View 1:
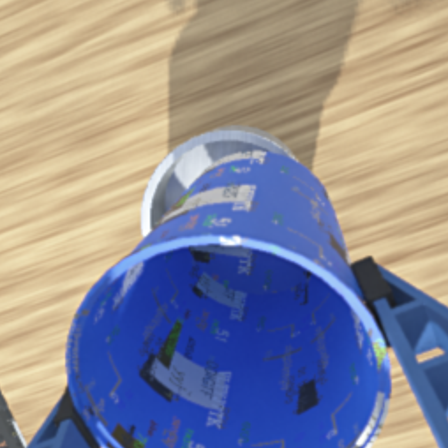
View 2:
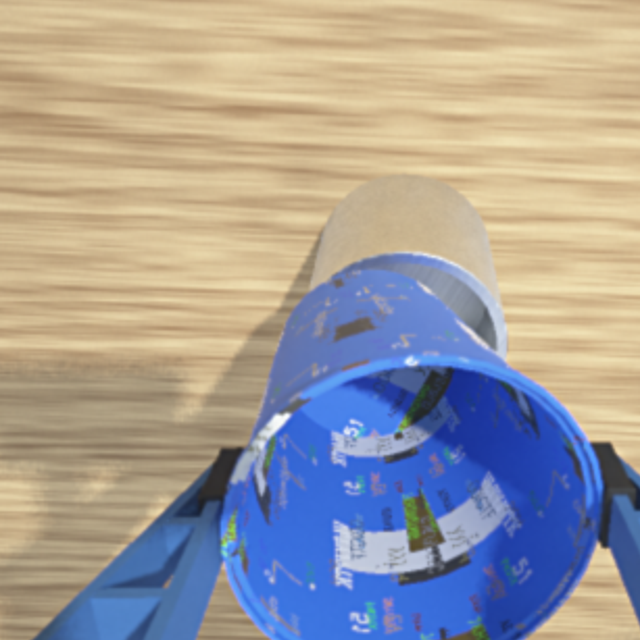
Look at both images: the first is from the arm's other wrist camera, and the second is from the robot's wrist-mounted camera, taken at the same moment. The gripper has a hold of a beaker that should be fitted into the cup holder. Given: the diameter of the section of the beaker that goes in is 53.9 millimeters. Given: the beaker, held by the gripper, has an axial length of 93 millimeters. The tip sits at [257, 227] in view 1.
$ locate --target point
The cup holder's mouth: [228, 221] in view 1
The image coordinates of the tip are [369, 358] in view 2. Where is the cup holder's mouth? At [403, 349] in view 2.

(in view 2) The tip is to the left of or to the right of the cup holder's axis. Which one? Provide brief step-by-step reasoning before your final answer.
Tip at [369, 358], cup holder at [403, 349]
Gap along the axis ≈ 11.8 mm
Pushed straight in, it lands at [371, 338]
Its miss has a component of 32.2 px to the left
Scale that way ≈ 3.22 px/mm
Offset = 32.2 / 3.22 = 10.0 mm
Answer: Left
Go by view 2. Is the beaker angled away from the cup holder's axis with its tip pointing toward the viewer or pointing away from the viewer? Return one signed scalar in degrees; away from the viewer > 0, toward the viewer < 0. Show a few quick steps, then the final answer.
If it were straight, the beaker would be seen about 32° from end-on
It's seen about 22° from end-on
Its back end leans 32 - 22 = 10° toward the viewer, so its tip points away from the viewer
Answer: 10
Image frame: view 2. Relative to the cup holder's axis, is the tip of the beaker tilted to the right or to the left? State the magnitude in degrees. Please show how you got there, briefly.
Tip at [369, 358]
50 mm back along its center line: [390, 433]
If it were straight, that would be at [360, 465]
The difference has a component of 27.9 px to the right
At about 4.14 px/mm, that's 27.9 / 4.14 = 6.7 mm
Its back end leans asin(6.7 / 50) = 8° that way, so its tip points to the left
Answer: 8 degrees left
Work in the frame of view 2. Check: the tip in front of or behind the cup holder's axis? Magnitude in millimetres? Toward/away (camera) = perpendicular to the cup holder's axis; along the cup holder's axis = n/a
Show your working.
Tip at [369, 358], cup holder at [403, 349]
Gap along the axis ≈ 11.8 mm
Pushed straight in, it lands at [371, 338]
Its miss has a component of 9.0 px toward the viewer
Scale that way ≈ 2.78 px/mm
Offset = 9.0 / 2.78 = 3.2 mm
Answer: 3.2 mm in front
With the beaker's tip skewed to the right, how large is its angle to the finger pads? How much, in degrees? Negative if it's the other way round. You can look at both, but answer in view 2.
-8
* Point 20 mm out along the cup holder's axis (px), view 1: [225, 231]
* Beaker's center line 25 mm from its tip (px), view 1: [250, 257]
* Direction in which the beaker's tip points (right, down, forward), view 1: [0.14, -0.46, 0.88]
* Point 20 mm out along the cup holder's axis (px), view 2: [402, 384]
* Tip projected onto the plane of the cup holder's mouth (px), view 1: [257, 221]
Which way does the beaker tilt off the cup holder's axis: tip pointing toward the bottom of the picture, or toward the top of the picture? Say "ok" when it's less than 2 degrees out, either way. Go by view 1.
Up
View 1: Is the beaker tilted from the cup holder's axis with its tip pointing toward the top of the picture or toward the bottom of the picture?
Up
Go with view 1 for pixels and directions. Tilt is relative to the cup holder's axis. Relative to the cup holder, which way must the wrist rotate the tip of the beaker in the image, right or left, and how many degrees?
Left, 4 degrees
